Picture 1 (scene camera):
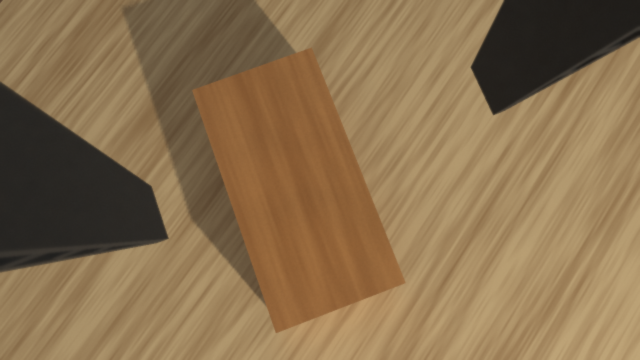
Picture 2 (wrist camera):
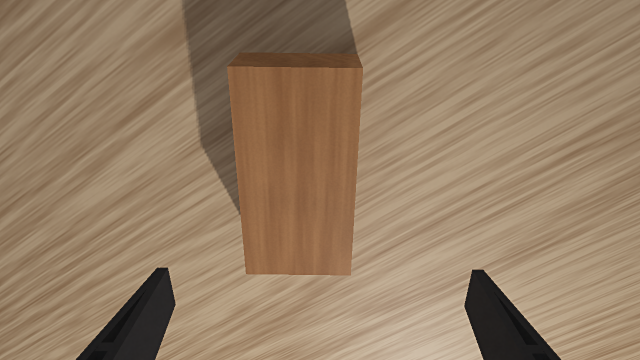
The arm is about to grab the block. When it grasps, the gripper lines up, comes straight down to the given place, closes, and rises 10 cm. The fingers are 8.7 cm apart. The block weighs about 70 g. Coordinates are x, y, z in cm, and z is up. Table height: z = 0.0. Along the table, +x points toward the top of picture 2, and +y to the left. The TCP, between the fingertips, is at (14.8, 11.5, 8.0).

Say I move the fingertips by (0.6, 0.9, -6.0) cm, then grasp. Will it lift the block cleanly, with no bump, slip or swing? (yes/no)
yes
